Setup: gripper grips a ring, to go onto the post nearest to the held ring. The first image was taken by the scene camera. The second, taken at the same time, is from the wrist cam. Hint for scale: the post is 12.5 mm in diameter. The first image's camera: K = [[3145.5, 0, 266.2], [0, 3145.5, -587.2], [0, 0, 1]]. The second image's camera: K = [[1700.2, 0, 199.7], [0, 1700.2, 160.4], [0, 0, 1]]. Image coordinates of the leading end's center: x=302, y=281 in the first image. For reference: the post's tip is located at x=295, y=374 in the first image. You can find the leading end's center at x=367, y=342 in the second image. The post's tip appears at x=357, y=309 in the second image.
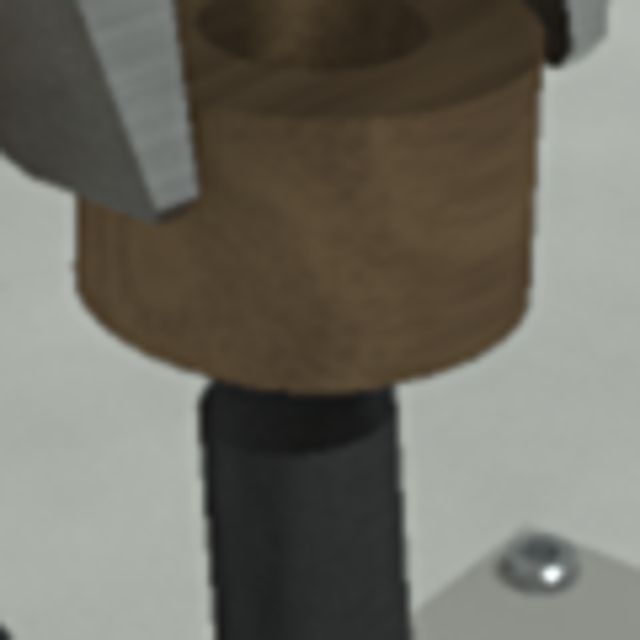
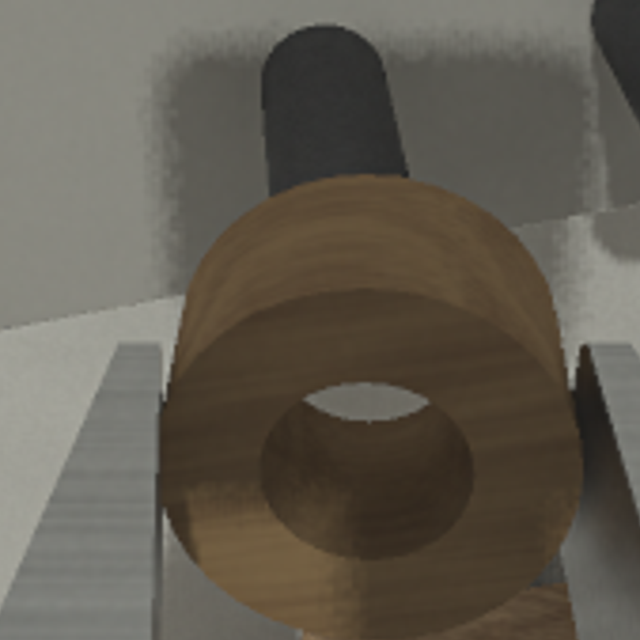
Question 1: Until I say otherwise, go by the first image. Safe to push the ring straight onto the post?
Not yet. Tilt the ring's rear end 6° left, pivoting on its leading end. Shift the ring 0.8 mm left and 1.3 mm farther from the camera. Then guide it straight on.
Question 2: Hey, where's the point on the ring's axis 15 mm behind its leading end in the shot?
x=311, y=47
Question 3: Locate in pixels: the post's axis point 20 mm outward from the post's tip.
x=274, y=71
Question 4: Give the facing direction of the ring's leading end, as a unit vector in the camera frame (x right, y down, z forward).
[-0.03, 0.98, 0.19]
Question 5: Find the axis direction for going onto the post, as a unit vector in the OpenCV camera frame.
[0.06, 0.98, 0.21]
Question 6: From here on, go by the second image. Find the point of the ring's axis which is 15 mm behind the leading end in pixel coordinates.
x=366, y=461
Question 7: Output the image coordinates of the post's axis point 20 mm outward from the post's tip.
x=381, y=469
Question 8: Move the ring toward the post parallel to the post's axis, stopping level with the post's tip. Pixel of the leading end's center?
x=359, y=292
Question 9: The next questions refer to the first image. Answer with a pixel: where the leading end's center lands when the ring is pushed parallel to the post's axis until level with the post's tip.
x=309, y=385
